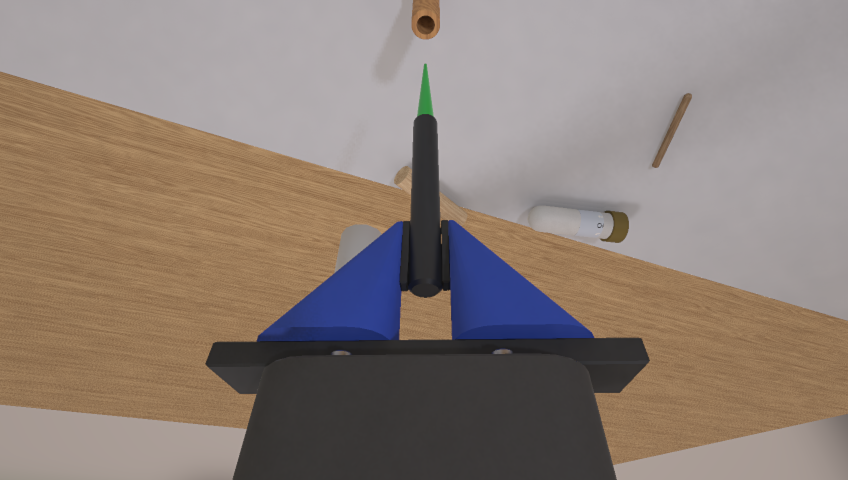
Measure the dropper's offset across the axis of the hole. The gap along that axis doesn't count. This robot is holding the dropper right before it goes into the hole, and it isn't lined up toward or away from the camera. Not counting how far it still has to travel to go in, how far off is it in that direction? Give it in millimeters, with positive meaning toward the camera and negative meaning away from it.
-3.8 mm
